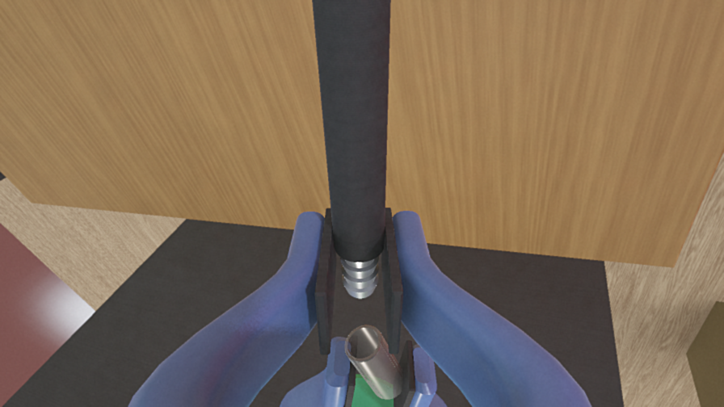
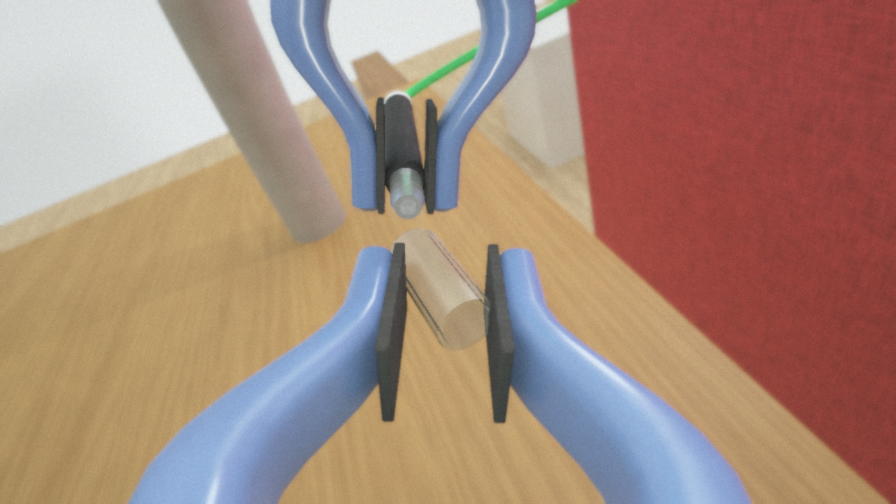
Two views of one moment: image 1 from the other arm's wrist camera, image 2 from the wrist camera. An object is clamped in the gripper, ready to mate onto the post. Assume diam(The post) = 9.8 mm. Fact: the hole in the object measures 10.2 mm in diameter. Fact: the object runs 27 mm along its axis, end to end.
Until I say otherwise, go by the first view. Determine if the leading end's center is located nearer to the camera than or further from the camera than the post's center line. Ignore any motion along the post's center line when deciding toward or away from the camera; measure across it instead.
Nearer

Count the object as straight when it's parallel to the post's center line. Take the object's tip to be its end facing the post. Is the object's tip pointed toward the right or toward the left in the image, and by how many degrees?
Toward the left, 18.9°

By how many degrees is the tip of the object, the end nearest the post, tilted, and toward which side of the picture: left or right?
18.9° to the left

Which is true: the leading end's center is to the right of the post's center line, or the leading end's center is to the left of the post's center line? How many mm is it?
0.2 mm right

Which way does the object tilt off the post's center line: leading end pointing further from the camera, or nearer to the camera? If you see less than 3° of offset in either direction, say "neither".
neither
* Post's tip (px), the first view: (360, 286)
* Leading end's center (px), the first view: (362, 342)
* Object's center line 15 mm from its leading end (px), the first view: (378, 365)
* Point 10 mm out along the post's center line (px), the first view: (361, 309)
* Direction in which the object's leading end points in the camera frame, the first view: [-0.34, -0.72, -0.60]
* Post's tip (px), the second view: (408, 207)
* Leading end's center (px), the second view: (414, 251)
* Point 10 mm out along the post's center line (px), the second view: (409, 225)
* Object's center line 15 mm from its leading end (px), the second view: (441, 289)
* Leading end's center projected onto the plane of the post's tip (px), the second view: (408, 201)
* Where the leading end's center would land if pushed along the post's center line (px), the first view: (361, 291)

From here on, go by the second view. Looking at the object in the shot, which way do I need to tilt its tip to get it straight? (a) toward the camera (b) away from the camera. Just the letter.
b
